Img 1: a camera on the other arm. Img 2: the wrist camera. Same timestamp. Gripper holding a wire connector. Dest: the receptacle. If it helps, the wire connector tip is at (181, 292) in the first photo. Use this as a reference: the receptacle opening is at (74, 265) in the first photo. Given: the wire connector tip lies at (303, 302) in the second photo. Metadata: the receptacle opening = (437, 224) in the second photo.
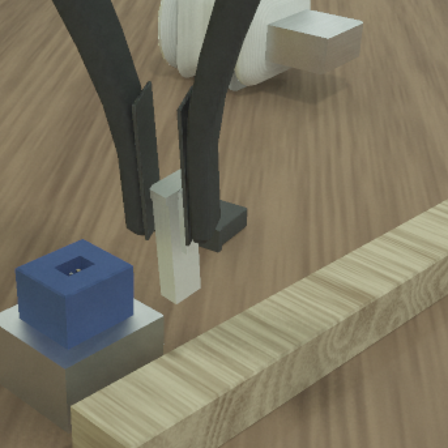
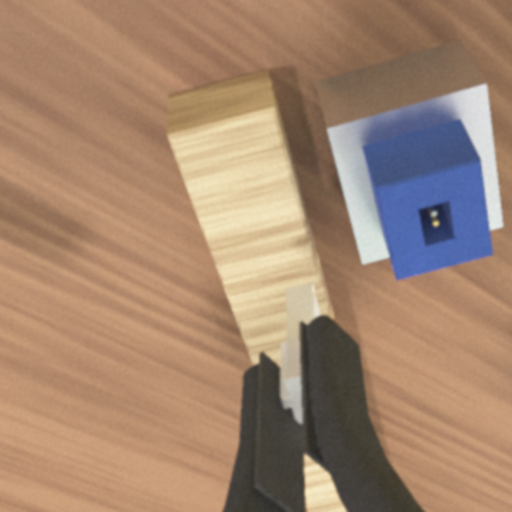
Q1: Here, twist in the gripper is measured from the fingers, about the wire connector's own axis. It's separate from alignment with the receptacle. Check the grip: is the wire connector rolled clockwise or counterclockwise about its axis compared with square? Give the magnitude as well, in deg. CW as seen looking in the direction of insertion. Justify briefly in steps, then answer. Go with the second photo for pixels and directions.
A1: Across its tip, its midline runs from (290, 304) to (316, 299)
Square in the fingers, that would run from (293, 309) to (313, 294)
So it's rolled about 29° clockwise
Answer: clockwise, 29°

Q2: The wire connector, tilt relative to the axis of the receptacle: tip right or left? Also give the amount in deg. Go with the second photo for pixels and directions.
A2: right, 2°

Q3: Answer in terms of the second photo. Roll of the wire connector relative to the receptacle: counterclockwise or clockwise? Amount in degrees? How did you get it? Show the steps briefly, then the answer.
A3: Across its tip, its midline runs from (290, 304) to (316, 299)
Matched to the receptacle, that would run from (290, 305) to (316, 298)
So it's rolled about 2° clockwise
Answer: clockwise, 2°

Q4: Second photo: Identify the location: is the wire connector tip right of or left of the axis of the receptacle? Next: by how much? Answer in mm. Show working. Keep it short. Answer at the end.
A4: Tip at (303, 302), receptacle at (437, 224)
Gap along the axis ≈ 0.8 mm
Pushed straight in, it lands at (303, 299)
Its miss has a component of 148.7 px left
Scale that way ≈ 6.09 px/mm
Offset = 148.7 / 6.09 = 24.4 mm
Answer: left, 24.4 mm

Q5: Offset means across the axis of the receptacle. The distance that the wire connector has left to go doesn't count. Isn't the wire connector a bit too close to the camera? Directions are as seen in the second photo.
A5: No

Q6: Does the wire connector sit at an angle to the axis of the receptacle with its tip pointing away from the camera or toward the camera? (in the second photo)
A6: away

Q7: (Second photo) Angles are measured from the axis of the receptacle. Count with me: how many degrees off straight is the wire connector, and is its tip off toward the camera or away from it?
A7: 9 degrees, away from the camera.
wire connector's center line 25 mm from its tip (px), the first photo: (173, 191)
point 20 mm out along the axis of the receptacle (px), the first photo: (70, 181)
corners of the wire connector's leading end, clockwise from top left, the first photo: (161, 295), (185, 279), (200, 289), (176, 305)
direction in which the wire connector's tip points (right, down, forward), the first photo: [0.05, 0.76, 0.65]
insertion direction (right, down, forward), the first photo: [-0.03, 0.84, 0.53]
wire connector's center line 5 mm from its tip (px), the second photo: (304, 317)
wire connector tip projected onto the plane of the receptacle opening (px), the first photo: (181, 295)

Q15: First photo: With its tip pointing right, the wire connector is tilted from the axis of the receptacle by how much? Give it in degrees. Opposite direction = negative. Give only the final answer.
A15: 5
